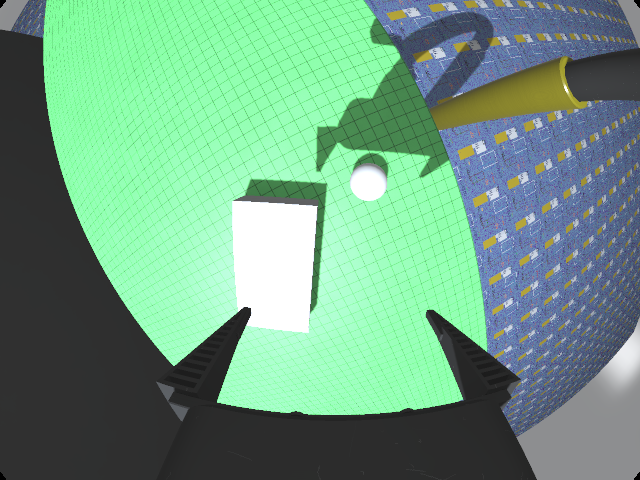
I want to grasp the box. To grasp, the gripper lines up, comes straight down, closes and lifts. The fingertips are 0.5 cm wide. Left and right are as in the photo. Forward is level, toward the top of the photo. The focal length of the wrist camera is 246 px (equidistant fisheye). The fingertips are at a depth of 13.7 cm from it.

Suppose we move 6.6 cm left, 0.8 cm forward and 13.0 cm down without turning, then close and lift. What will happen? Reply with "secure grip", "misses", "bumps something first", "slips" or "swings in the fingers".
secure grip
